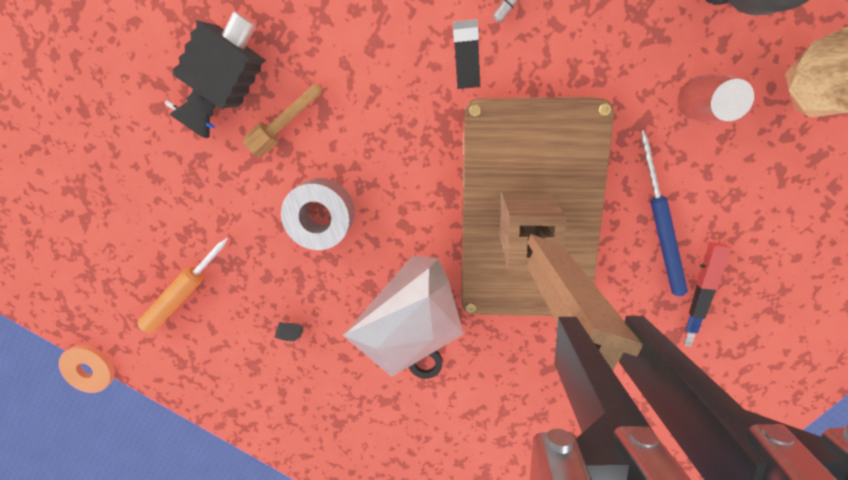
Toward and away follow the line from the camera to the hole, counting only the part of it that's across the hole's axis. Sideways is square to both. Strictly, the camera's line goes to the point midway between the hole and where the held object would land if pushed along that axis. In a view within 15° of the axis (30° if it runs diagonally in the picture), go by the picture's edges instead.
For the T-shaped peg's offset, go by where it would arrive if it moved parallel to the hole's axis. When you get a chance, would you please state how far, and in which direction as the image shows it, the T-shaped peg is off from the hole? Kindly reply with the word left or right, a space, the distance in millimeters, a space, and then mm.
left 0.8 mm
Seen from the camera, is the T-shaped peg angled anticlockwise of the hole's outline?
No
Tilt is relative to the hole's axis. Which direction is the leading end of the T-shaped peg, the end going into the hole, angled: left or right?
left
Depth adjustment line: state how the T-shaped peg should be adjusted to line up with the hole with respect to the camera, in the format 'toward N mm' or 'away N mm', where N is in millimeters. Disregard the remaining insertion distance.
toward 1.6 mm
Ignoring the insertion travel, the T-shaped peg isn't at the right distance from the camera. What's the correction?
Bring it closer to the camera.
